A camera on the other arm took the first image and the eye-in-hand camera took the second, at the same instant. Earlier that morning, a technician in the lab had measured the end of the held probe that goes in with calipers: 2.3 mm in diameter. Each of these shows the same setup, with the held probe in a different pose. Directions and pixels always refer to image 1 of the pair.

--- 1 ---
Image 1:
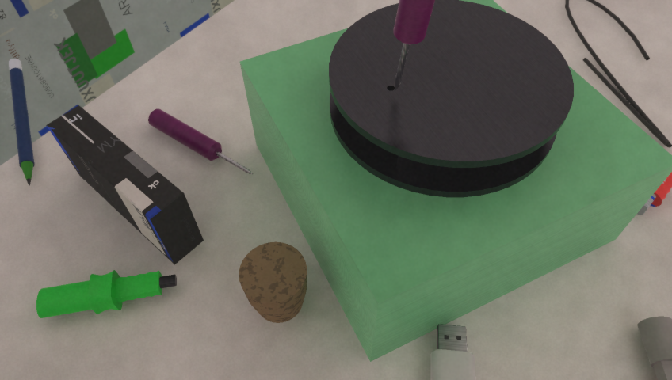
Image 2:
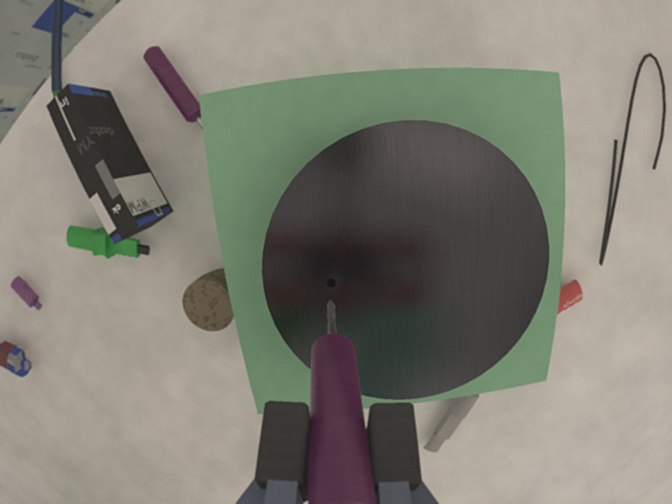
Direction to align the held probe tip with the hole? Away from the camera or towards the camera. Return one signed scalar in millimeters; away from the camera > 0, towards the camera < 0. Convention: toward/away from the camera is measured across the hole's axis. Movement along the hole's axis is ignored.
+4.1
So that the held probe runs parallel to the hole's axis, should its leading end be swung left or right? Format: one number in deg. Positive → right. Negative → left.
+5.1
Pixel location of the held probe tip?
(395, 90)
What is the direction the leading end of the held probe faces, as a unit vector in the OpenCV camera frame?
[-0.07, 0.54, 0.84]
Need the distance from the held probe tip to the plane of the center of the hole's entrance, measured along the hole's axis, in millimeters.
2.9

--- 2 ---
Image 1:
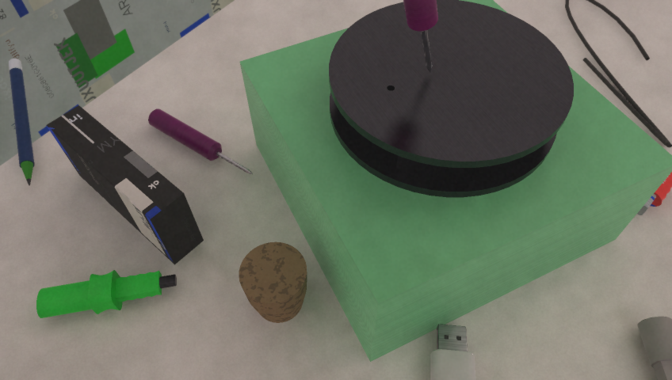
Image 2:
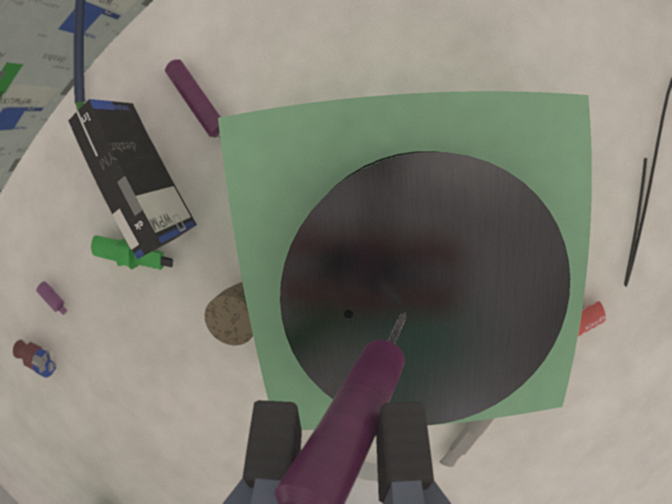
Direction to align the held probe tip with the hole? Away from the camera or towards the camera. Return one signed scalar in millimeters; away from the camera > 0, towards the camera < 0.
-10.6
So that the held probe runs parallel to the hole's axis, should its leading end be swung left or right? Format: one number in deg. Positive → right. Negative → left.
-12.6
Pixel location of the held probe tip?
(430, 72)
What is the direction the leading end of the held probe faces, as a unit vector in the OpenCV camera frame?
[0.25, 0.48, 0.84]
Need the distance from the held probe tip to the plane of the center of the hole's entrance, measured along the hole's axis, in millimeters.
1.2

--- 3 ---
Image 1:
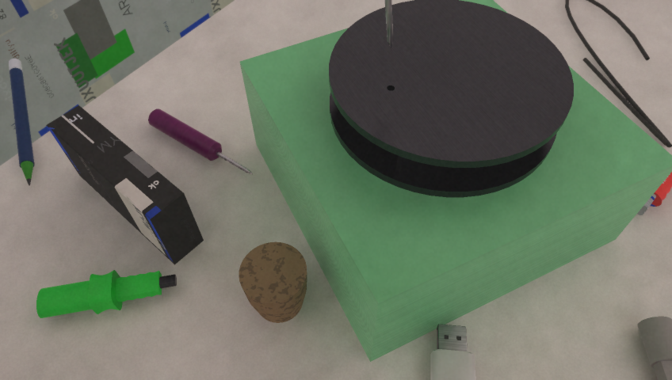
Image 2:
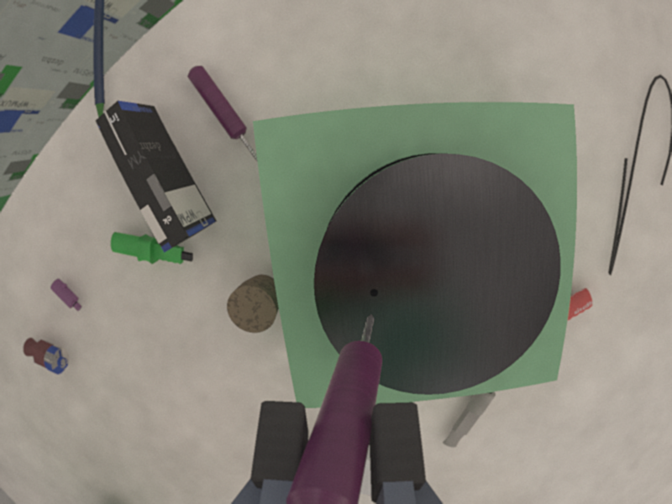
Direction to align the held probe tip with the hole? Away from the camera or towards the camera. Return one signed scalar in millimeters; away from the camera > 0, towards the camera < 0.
+0.5
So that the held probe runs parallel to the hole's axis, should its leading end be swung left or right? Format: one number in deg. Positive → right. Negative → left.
-6.6
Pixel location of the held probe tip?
(390, 47)
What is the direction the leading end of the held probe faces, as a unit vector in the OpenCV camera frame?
[0.13, 0.56, 0.82]
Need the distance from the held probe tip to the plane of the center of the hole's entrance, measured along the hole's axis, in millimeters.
19.7

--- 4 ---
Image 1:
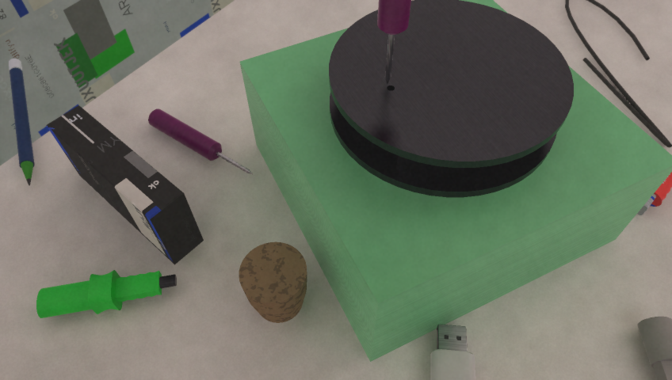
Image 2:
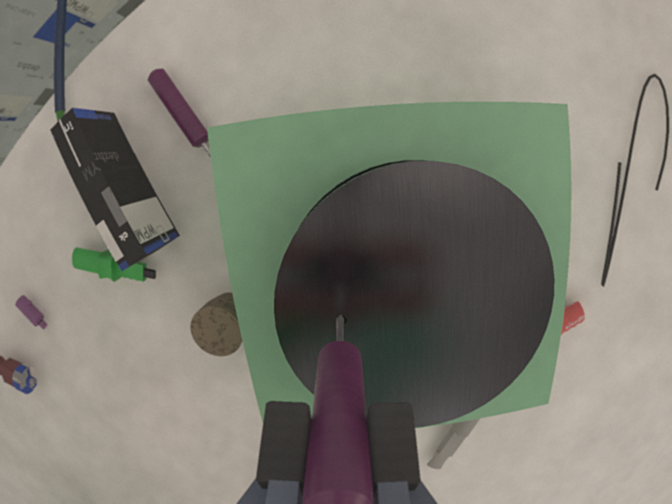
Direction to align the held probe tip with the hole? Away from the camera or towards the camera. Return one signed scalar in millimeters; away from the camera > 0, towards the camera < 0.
-1.7
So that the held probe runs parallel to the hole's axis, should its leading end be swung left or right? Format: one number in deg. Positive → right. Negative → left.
0.0
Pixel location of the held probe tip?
(387, 83)
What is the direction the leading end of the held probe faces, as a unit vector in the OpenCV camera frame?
[0.01, 0.59, 0.80]
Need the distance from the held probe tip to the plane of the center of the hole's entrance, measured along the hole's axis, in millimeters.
0.6

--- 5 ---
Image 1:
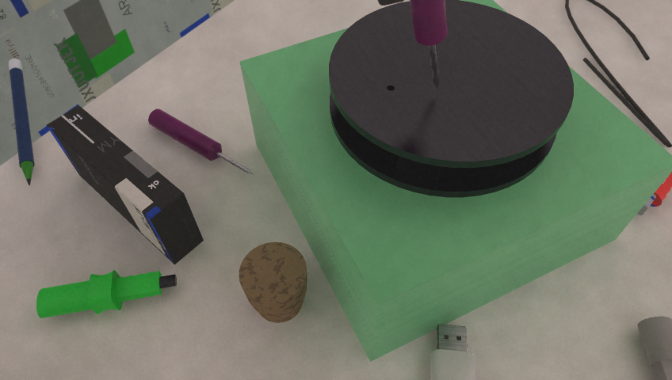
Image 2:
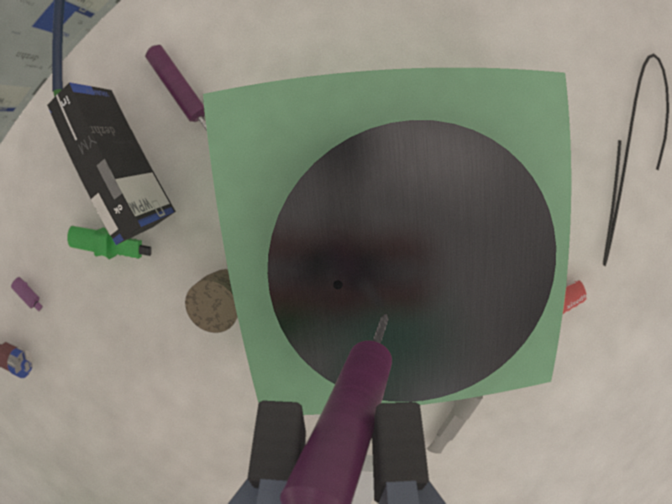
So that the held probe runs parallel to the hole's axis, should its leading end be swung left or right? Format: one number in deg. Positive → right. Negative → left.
-12.1
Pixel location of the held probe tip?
(437, 88)
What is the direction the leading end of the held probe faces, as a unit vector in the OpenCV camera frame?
[0.24, 0.50, 0.83]
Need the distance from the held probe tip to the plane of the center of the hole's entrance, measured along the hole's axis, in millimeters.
2.6

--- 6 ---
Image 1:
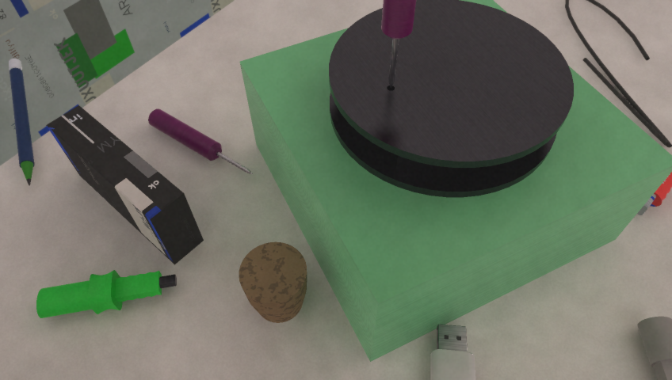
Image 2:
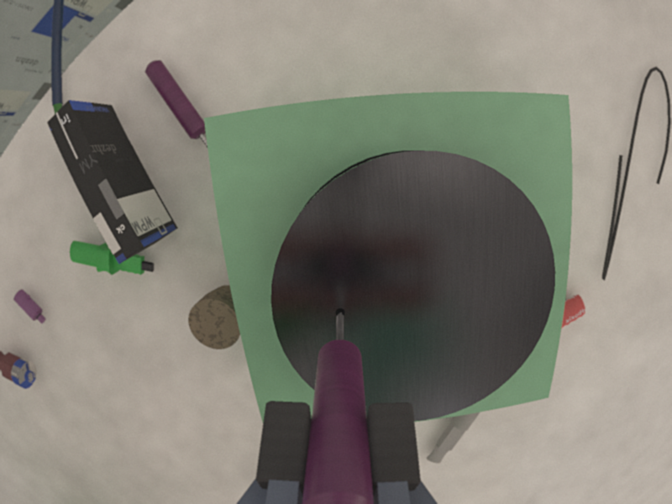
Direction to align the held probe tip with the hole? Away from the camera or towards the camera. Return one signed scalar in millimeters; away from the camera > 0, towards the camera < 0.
0.0
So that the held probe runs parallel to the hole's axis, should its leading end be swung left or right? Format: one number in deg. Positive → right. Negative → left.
0.0
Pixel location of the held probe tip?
(390, 87)
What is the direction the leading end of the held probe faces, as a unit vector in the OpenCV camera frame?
[0.01, 0.59, 0.80]
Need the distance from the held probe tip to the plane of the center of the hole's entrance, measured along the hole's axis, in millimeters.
0.2
